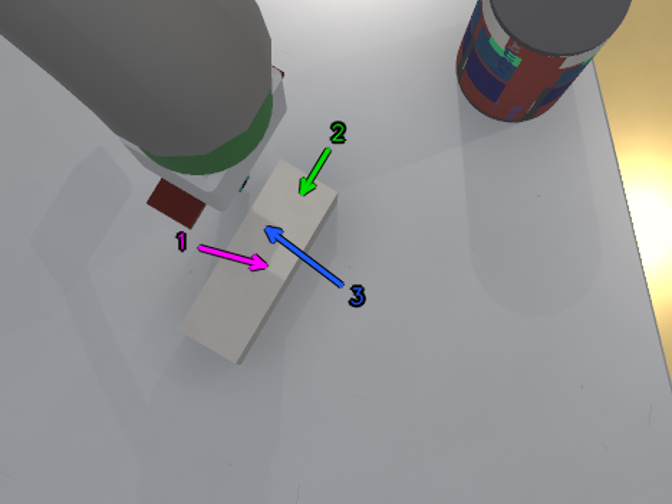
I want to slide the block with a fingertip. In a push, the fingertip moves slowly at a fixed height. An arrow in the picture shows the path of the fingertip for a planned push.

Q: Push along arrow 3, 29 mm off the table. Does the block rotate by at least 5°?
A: Yes.
